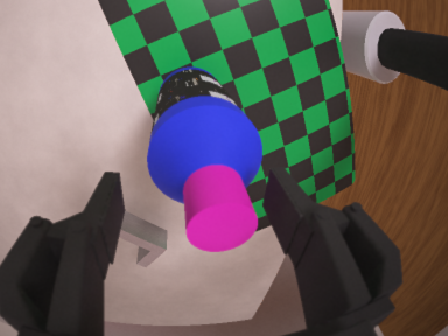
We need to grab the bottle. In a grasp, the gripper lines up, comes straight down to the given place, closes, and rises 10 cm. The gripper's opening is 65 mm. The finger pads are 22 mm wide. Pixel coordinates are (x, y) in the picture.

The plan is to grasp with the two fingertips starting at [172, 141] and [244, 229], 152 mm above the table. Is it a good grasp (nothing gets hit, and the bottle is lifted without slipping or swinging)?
Yes
